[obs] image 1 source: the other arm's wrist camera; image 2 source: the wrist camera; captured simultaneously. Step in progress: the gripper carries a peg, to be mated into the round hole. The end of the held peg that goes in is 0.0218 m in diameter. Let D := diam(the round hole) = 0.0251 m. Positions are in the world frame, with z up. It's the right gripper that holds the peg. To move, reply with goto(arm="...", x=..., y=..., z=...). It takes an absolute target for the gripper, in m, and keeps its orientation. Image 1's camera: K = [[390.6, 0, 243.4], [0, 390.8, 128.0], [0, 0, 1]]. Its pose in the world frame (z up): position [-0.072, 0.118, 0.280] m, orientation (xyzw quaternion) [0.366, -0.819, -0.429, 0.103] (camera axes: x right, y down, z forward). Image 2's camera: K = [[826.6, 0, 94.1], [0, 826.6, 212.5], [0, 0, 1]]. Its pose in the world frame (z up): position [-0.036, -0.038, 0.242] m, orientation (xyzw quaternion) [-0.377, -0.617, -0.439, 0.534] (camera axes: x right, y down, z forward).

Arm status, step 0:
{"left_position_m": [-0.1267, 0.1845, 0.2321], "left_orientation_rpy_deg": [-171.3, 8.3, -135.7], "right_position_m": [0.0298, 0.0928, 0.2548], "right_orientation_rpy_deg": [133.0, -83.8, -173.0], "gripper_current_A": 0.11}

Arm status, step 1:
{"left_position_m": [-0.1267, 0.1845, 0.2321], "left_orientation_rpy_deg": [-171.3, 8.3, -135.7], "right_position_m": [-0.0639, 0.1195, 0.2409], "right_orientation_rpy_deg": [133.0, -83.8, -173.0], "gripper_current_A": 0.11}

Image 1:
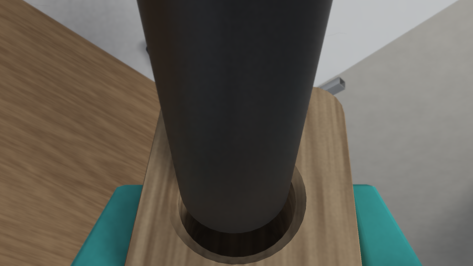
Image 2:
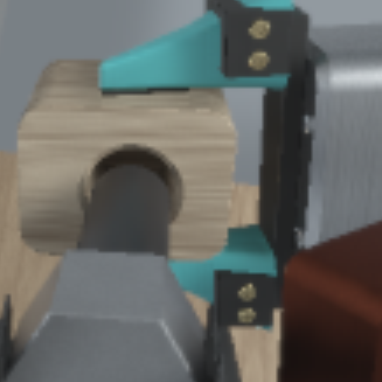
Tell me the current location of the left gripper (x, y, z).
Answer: [-0.1267, 0.1845, 0.2321]
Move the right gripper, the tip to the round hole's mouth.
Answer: goto(arm="right", x=-0.0679, y=0.1231, z=0.2409)
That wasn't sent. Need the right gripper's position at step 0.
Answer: [0.0298, 0.0928, 0.2548]
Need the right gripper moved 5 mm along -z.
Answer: goto(arm="right", x=-0.0639, y=0.1195, z=0.2359)
